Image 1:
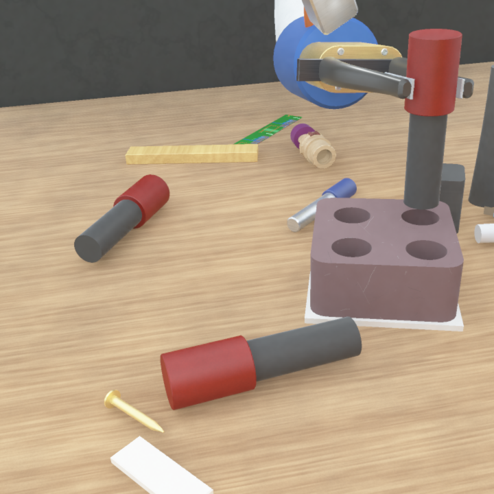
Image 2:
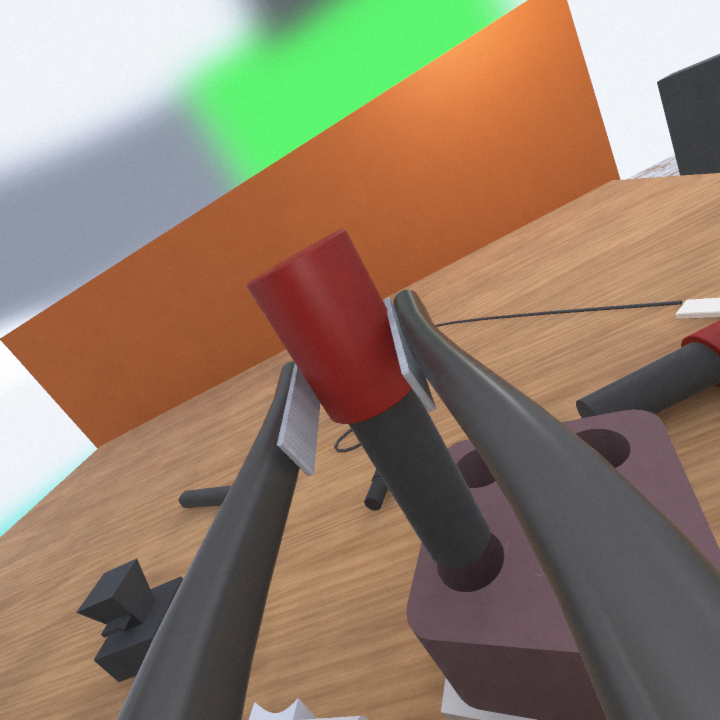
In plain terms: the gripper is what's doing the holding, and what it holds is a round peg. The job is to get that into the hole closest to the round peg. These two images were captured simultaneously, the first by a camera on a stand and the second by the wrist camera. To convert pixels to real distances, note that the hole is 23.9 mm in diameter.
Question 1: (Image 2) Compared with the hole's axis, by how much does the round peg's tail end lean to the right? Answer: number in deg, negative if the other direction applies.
0
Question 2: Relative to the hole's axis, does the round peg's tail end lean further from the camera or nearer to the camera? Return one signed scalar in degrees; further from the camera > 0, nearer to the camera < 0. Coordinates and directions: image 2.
0
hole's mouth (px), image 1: (420,217)
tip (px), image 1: (421,202)
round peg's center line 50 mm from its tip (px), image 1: (427,126)
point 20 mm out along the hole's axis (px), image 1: (423,188)
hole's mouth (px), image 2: (469,558)
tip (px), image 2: (457,537)
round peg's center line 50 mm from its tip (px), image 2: (390,420)
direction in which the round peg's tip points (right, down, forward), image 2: [0.47, 0.83, 0.30]
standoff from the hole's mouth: 10.5 mm
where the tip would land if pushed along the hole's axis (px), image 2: (470,558)
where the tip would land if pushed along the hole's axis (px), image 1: (419,216)
